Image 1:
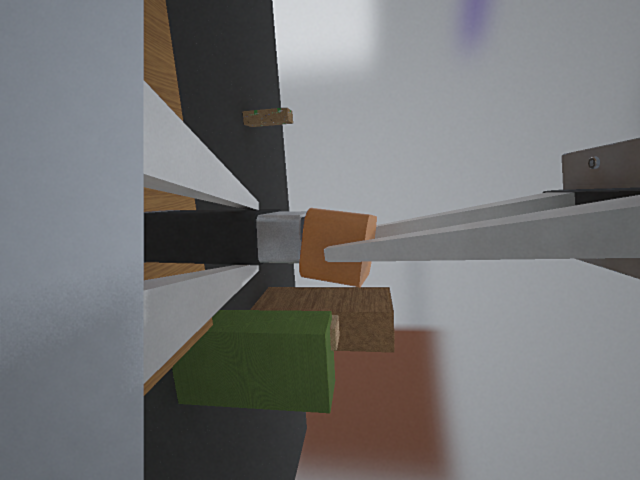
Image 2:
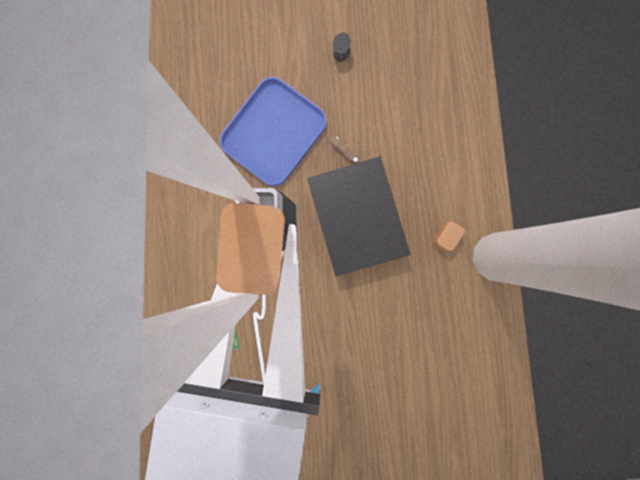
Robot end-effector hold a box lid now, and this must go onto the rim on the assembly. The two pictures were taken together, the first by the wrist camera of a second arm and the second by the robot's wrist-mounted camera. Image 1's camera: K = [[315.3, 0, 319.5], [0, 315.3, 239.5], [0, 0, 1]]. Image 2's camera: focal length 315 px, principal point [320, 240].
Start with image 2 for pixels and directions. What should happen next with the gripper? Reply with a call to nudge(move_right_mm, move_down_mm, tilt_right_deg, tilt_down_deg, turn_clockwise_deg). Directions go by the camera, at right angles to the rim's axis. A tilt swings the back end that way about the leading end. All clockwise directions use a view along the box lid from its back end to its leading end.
nudge(-0.7, -13.3, -7, -3, -5)
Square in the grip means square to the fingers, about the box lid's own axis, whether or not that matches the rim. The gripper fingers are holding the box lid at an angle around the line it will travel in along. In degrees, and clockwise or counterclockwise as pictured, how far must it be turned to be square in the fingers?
4 degrees, counterclockwise
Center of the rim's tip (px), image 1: [309, 235]
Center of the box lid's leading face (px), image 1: [315, 240]
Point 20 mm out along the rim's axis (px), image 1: [351, 235]
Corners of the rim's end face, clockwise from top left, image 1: [298, 215], [316, 210], [317, 250], [300, 265]
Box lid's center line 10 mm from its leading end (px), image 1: [338, 243]
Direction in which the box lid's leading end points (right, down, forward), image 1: [-0.96, -0.14, 0.25]
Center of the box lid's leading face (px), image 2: [255, 245]
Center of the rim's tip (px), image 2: [257, 220]
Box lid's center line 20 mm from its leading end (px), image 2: [250, 248]
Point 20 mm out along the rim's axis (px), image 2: [247, 218]
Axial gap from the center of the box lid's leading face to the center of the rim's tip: 6.3 mm
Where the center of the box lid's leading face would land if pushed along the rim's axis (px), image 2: [258, 244]
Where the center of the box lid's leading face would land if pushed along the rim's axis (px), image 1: [301, 240]
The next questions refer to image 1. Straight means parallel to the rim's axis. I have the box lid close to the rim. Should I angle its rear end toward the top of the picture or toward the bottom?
Top
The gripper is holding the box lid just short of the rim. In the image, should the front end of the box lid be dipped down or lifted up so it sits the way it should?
down
